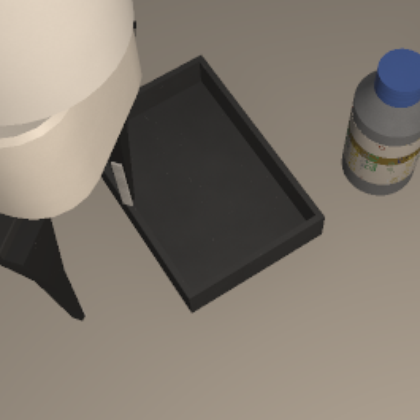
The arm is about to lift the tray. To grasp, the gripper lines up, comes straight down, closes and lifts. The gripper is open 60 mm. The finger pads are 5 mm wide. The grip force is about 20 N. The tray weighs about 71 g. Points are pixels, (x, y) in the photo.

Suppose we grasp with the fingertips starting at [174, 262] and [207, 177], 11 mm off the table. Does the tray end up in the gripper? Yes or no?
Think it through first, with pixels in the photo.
Way in: a finger hits the tray at [167, 254].
Answer: No
